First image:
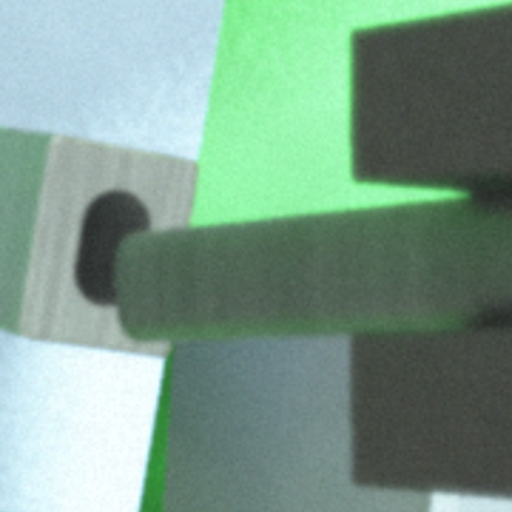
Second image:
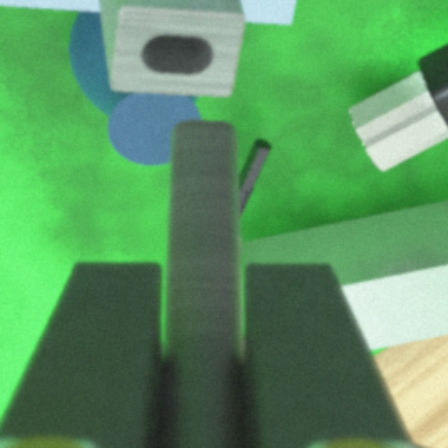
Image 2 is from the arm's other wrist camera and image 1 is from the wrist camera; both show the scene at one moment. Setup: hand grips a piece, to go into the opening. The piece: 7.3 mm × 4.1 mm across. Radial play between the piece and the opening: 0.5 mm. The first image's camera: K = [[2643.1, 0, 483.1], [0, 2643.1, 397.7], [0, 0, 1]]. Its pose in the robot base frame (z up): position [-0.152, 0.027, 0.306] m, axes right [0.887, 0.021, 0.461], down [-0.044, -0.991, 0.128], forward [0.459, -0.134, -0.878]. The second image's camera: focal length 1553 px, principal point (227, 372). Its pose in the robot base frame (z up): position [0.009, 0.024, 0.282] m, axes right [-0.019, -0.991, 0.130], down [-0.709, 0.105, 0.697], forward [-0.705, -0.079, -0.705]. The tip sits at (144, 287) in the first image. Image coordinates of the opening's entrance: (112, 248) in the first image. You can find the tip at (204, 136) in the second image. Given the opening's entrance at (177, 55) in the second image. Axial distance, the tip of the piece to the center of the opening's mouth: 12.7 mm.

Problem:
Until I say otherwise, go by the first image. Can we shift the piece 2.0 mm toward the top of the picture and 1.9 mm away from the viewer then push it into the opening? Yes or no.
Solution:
No. Tilt the piece's tail end 8.1 degrees toward the bottom of the picture and 3.7 degrees toward the viewer, pivoting on its tip. Roll it 7.6 degrees clockwise, as seen from its tail end. Then make that move, and guide it straight in.
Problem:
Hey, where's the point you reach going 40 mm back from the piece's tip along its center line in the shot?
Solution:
(477, 263)
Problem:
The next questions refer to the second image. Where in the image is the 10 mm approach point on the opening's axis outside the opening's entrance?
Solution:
(187, 105)
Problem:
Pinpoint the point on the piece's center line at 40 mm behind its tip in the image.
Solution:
(202, 367)
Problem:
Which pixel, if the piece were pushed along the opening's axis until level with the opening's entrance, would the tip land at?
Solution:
(191, 71)
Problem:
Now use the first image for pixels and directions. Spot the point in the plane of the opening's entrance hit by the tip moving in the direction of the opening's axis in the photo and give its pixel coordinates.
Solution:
(80, 270)
